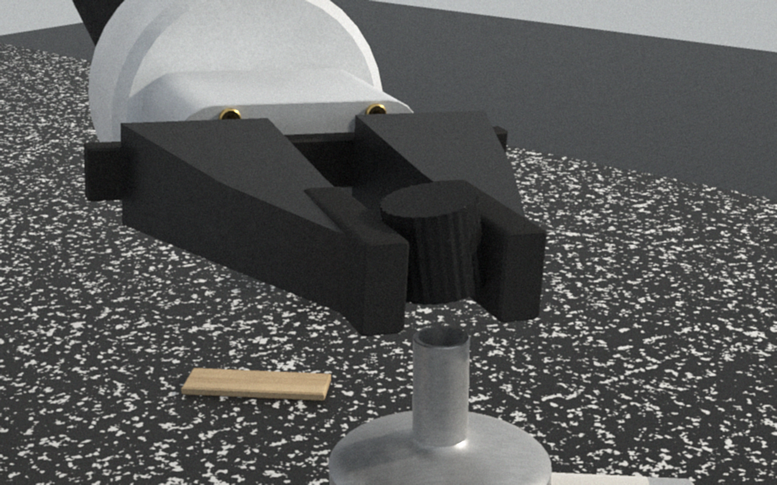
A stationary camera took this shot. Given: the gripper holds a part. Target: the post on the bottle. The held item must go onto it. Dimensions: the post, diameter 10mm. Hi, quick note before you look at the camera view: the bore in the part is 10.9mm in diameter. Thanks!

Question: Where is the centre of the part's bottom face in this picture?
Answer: (438, 284)
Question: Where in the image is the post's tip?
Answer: (441, 336)
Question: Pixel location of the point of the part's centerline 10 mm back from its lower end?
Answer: (432, 231)
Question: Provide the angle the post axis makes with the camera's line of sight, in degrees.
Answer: 67
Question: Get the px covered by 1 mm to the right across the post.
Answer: 5.7
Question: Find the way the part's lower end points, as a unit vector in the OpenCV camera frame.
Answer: [0.12, 0.92, 0.37]
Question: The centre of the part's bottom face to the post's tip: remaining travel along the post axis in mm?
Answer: 9.4 mm
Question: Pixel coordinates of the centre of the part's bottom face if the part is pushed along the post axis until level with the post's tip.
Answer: (437, 333)
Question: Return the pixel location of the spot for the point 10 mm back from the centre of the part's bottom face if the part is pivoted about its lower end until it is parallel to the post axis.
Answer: (439, 230)
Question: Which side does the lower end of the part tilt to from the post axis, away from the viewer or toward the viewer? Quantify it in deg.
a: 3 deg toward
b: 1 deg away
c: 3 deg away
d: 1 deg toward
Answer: c
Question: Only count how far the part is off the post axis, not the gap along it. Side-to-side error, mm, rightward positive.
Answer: -0.6 mm
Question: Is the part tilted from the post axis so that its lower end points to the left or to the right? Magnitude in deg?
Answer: 7 deg right
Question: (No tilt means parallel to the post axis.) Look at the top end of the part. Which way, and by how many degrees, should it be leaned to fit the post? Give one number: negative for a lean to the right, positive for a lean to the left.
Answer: -7°
